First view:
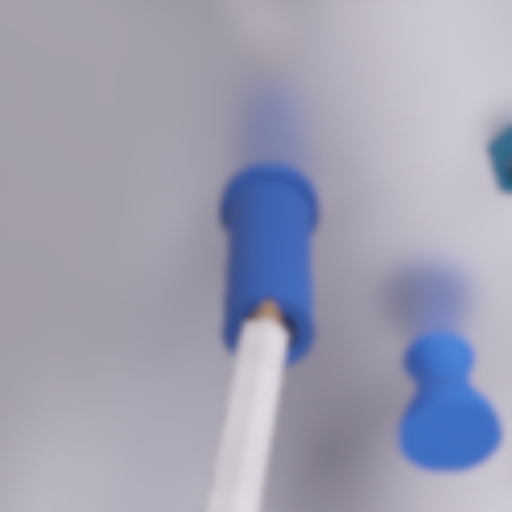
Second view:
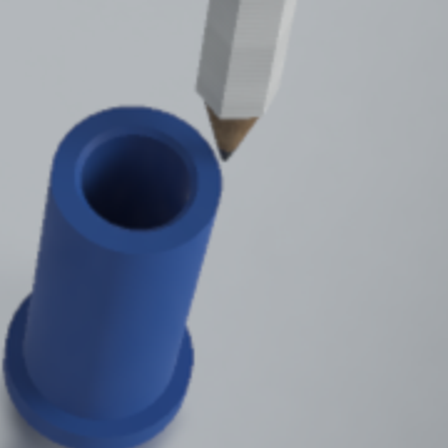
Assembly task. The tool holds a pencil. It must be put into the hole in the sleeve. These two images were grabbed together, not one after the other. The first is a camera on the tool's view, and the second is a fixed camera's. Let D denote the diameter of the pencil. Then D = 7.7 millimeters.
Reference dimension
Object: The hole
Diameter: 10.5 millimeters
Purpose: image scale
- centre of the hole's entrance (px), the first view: (268, 334)
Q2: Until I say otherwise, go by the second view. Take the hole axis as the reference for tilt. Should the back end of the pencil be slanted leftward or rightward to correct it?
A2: It should be slanted rightward.
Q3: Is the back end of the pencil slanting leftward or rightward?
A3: It slants leftward.
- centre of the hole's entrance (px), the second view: (136, 178)
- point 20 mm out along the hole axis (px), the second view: (160, 66)
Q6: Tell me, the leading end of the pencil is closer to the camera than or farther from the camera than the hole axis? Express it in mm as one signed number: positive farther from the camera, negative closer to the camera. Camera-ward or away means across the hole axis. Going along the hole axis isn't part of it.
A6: 4
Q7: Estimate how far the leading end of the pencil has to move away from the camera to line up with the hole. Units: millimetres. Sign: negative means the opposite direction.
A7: -4
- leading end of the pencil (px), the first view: (271, 296)
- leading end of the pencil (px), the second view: (224, 158)
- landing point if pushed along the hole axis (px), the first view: (271, 295)
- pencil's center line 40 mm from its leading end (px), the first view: (238, 469)
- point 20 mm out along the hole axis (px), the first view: (267, 415)
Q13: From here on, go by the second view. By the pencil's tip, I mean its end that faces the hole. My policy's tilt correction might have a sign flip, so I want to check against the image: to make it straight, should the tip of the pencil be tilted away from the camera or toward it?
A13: The tip should be tilted away from the camera.
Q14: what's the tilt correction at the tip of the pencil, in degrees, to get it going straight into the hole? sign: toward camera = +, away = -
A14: -5°
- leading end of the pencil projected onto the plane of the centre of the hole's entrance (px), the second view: (224, 159)
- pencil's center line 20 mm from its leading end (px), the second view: (248, 25)
